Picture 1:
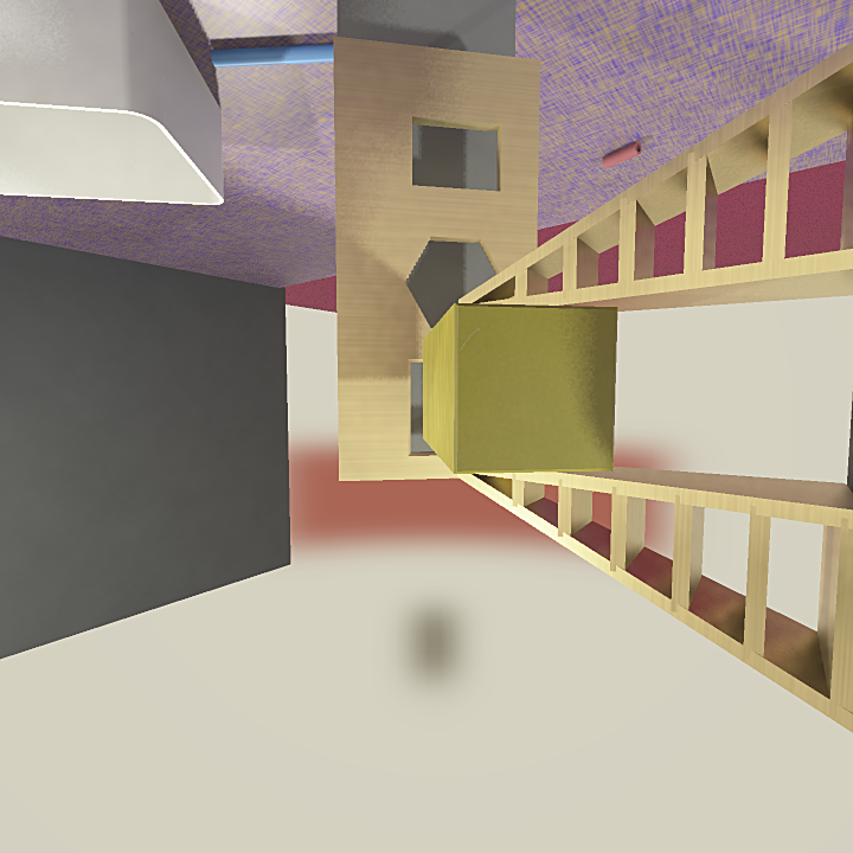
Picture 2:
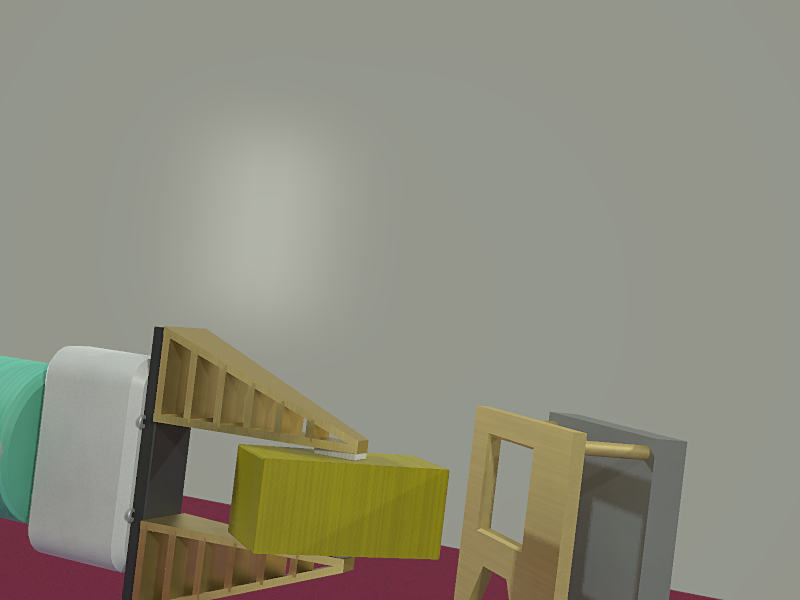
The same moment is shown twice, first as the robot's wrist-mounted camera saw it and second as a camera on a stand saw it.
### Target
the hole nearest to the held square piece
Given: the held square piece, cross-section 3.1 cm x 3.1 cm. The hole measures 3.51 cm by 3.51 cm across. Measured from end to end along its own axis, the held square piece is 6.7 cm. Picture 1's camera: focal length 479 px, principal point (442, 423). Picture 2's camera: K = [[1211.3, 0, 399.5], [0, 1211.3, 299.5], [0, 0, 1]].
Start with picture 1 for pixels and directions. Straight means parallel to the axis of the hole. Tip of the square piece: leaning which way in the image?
Right
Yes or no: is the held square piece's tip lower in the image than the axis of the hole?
No
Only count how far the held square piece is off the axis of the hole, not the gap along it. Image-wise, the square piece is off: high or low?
High
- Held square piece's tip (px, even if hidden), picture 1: (470, 389)
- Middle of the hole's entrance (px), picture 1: (455, 407)
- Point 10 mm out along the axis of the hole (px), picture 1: (460, 408)
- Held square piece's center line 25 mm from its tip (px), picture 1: (487, 389)
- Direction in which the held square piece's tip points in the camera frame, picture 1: [-0.13, -0.07, 0.99]
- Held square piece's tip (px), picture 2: (426, 505)
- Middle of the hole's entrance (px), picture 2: (504, 490)
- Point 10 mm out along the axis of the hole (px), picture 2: (479, 488)
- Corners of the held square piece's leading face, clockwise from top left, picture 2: (415, 457), (449, 471), (439, 557), (405, 538)
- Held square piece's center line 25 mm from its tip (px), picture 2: (361, 502)
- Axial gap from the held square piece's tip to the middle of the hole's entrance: 30.4 mm
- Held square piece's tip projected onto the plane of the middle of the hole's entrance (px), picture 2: (503, 510)
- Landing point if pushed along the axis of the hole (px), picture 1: (453, 389)
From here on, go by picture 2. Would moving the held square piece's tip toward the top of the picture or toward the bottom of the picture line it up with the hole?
Up
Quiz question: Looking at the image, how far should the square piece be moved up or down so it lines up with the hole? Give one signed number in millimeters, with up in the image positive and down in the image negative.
+7.1 mm
